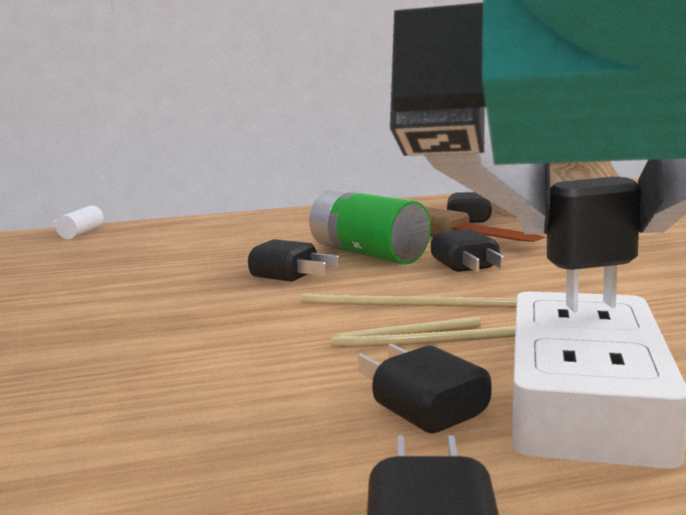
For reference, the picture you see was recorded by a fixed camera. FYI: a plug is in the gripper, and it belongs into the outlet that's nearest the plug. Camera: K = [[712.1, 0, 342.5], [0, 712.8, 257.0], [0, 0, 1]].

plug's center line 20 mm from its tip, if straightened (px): [593, 248]
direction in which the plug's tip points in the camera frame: [0.08, 0.95, 0.29]
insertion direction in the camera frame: [0.04, 0.96, 0.27]
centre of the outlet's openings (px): [583, 314]
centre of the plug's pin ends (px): [590, 307]
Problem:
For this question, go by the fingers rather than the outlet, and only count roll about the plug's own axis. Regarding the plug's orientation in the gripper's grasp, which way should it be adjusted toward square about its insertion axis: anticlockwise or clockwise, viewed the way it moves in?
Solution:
Clockwise
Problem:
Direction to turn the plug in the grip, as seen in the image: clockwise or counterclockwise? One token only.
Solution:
clockwise
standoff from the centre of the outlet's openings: 2.4 mm
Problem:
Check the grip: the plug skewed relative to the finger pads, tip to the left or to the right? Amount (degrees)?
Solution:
0°
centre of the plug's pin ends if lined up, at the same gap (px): [583, 307]
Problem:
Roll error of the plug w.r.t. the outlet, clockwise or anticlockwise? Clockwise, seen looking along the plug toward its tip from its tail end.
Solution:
anticlockwise
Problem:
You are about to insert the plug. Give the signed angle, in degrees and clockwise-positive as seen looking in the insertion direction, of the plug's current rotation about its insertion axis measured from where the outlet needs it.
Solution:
-19°
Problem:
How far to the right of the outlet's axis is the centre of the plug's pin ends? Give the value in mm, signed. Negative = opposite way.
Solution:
2.1
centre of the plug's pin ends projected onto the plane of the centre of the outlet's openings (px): [590, 314]
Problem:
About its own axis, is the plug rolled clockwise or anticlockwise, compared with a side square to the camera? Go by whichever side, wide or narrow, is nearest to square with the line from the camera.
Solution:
anticlockwise
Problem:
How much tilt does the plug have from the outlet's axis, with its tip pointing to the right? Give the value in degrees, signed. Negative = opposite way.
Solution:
1
